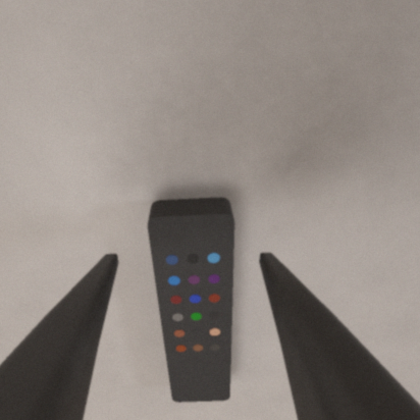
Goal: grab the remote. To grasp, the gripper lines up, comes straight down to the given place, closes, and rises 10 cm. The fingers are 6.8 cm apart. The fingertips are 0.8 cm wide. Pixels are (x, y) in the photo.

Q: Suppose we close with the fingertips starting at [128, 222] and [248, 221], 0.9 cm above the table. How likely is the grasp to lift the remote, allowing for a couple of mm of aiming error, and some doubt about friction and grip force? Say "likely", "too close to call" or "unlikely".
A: likely
